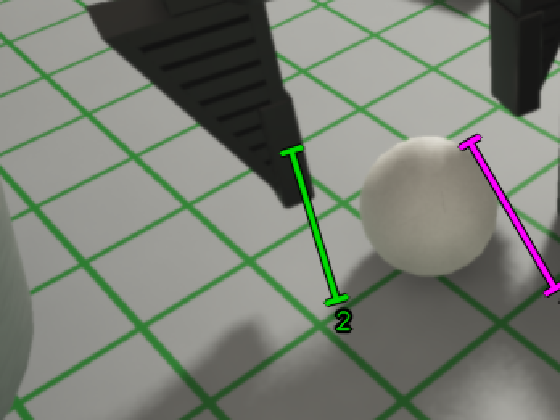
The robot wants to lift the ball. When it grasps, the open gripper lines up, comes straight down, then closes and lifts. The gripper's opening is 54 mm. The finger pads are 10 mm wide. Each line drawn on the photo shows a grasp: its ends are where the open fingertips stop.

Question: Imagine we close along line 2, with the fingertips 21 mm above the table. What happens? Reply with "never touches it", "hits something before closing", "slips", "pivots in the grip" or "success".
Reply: never touches it
